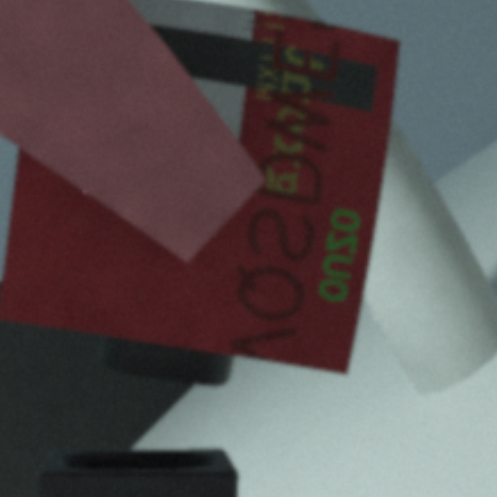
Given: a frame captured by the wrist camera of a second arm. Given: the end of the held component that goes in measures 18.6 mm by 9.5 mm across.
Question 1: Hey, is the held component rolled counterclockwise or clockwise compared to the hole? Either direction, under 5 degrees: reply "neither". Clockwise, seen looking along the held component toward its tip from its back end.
neither
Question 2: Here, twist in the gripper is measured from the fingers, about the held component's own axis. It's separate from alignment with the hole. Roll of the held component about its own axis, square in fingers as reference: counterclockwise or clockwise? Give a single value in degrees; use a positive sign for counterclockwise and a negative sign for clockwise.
0
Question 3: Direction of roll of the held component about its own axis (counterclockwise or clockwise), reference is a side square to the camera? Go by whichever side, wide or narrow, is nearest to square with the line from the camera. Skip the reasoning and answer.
Counterclockwise
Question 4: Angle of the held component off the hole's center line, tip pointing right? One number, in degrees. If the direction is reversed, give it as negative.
-10
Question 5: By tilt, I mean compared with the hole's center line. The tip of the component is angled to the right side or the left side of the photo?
It is angled to the left side.
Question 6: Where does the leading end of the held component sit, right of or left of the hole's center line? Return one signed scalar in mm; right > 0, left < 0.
4
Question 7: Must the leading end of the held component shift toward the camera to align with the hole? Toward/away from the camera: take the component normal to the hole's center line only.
Yes
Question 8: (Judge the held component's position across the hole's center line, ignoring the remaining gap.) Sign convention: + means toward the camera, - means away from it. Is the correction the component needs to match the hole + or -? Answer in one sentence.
The correction is +.
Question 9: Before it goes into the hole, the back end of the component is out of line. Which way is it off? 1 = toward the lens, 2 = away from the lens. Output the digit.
1
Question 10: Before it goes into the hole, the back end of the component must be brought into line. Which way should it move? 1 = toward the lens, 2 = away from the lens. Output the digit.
2
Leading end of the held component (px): (164, 372)
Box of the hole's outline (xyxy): [64, 452, 211, 468]
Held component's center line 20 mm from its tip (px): (187, 228)
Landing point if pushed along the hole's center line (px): (164, 446)
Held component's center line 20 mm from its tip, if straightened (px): (161, 227)
